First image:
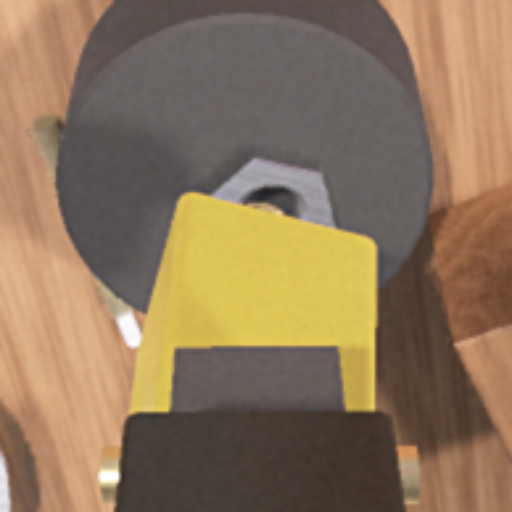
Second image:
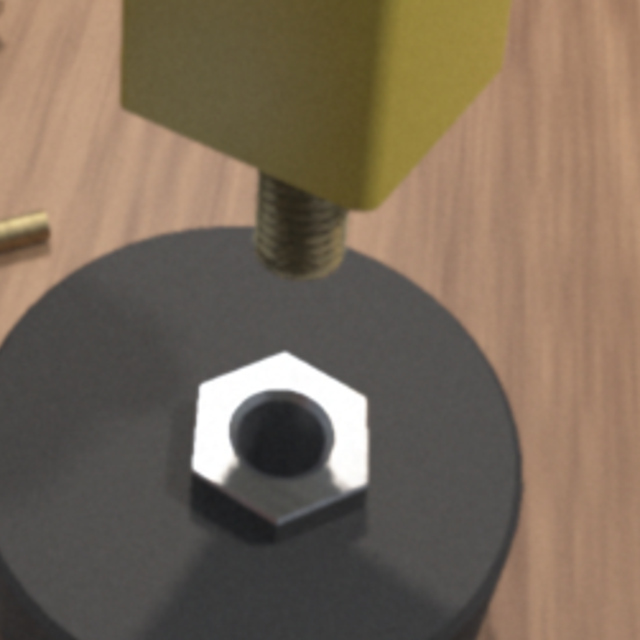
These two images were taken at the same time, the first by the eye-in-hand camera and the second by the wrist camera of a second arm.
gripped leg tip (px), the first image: (259, 229)
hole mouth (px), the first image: (271, 215)
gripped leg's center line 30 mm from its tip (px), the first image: (251, 324)
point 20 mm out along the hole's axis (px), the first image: (273, 280)
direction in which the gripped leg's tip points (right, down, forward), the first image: [0.13, -0.47, 0.87]
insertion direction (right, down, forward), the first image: [0.08, -0.57, 0.82]
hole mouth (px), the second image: (281, 433)
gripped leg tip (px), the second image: (298, 251)
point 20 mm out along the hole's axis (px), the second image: (292, 331)
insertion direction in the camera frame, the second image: [0.03, 0.67, 0.74]
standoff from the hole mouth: 21 mm
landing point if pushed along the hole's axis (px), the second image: (287, 358)
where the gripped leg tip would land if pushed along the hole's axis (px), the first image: (258, 164)

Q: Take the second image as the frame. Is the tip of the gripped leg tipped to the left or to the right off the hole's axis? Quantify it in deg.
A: right, 1°

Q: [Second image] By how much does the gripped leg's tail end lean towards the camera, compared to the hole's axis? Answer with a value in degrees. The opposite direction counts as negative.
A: -7

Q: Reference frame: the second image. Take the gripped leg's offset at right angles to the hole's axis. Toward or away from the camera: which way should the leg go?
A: Toward the camera

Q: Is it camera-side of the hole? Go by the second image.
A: No.
